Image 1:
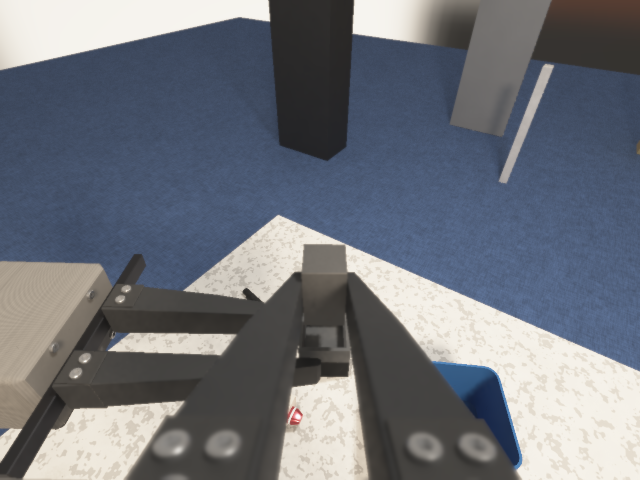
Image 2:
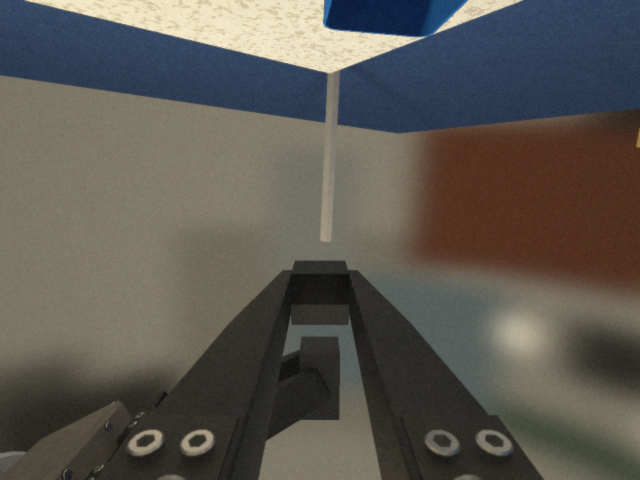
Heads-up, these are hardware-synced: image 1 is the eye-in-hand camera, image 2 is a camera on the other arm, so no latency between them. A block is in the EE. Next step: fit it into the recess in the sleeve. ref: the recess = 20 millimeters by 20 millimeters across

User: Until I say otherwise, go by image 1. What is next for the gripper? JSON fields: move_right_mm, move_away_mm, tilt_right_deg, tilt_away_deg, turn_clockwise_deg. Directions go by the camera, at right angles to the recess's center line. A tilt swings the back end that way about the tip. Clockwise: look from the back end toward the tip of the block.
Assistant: {"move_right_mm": 0.0, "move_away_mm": 0.1, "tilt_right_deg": 0, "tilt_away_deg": 0, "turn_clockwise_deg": 0}
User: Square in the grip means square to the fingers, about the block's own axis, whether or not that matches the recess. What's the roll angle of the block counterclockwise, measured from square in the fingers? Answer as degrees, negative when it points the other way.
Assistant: 0
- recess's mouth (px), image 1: [324, 329]
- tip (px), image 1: [324, 309]
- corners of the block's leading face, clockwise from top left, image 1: [305, 295], [343, 295], [344, 325], [304, 325]
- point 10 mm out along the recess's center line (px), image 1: [324, 317]
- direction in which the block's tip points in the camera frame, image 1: [0.01, 0.78, 0.63]
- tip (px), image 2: [319, 344]
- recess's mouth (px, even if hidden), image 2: [320, 314]
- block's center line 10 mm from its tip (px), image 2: [319, 363]
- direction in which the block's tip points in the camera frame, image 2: [0.00, -0.99, -0.16]
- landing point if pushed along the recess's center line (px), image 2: [319, 314]
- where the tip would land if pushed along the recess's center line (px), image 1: [324, 329]
